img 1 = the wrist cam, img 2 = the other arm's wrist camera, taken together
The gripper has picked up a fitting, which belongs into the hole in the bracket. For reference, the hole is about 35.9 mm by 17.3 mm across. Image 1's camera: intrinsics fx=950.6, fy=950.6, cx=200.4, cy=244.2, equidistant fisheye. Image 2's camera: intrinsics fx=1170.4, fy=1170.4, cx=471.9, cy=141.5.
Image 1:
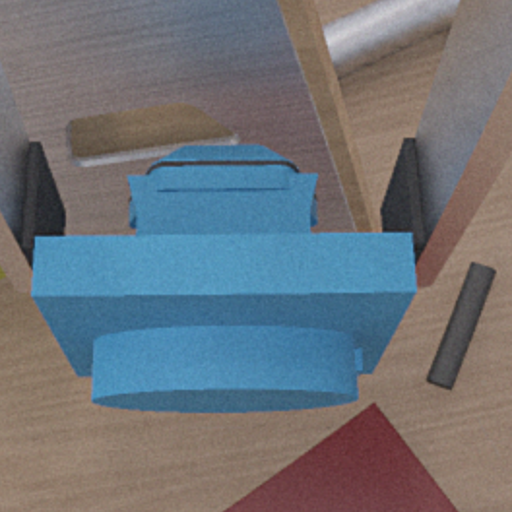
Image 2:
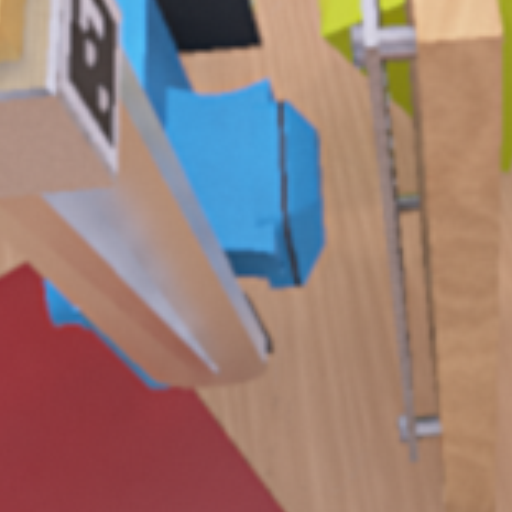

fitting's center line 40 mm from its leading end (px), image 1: (224, 367)
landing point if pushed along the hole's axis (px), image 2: (381, 171)
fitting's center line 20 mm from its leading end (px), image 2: (207, 187)
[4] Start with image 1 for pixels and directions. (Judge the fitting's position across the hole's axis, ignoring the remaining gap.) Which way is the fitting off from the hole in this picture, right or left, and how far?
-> Right, 16 mm
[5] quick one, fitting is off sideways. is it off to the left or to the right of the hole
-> to the right
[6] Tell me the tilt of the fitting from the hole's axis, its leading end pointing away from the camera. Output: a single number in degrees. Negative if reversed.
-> -1
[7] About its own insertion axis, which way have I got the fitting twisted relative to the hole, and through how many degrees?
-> Clockwise, through 15 degrees.
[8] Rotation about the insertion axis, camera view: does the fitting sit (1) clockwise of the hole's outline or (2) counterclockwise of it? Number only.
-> 1
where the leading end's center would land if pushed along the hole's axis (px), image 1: (222, 107)
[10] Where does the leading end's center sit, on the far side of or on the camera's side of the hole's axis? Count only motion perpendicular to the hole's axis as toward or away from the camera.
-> camera's side
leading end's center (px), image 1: (222, 159)
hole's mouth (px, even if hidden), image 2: (378, 115)
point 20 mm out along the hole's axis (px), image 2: (274, 124)
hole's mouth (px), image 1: (141, 134)
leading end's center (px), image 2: (319, 176)
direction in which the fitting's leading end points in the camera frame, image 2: [0.99, -0.09, 0.05]
